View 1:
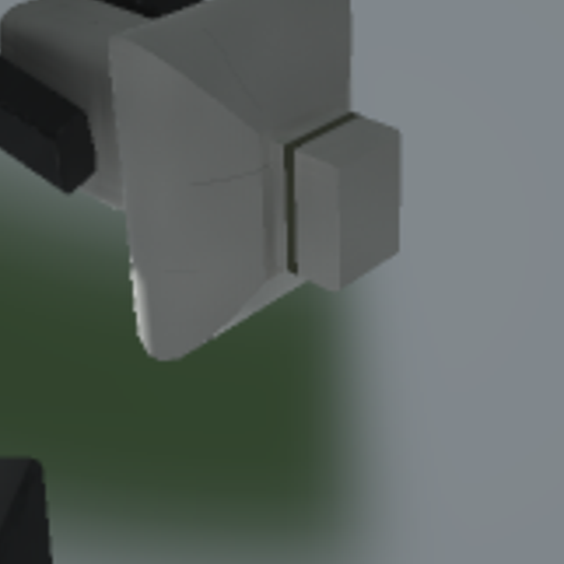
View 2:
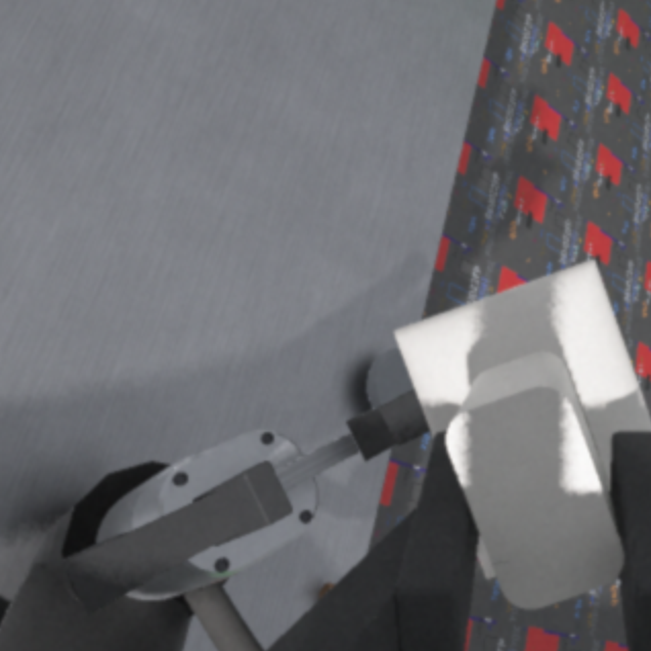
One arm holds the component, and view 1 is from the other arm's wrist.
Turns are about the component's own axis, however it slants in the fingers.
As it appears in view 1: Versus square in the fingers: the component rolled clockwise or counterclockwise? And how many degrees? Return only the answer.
20° clockwise

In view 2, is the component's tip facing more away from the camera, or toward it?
Away
